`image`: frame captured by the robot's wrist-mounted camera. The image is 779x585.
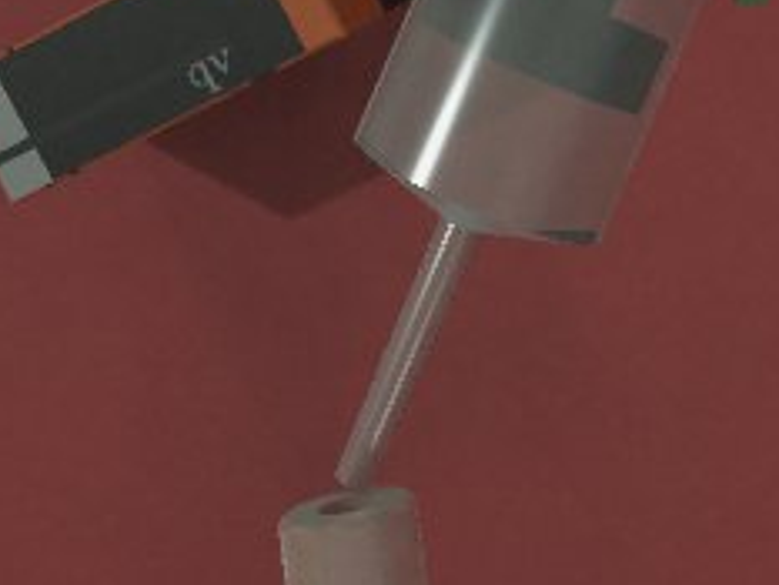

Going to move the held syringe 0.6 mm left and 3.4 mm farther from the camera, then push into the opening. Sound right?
No. That move goes the wrong way. Swing the held syringe's back end 30° left and 11° farther from the camera, pivoting on its tip. Shift the held syringe 0.6 mm left and 3.4 mm closer to the camera. Then guide it straight in.
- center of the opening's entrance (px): [346, 505]
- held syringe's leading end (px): [351, 481]
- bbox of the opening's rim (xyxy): [317, 496, 375, 515]
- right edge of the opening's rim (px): [375, 499]
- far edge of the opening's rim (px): [346, 498]
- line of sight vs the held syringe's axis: 70°
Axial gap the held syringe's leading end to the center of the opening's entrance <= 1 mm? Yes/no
yes
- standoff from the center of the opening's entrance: 0.9 mm
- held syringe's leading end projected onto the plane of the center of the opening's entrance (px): [353, 493]
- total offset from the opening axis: 3.5 mm
